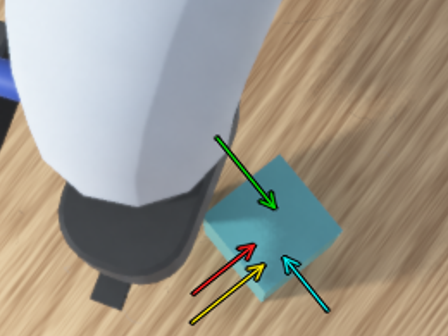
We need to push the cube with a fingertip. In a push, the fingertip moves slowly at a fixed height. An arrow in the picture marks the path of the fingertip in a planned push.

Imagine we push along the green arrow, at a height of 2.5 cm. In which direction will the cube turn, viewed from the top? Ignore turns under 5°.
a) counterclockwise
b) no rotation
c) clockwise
c
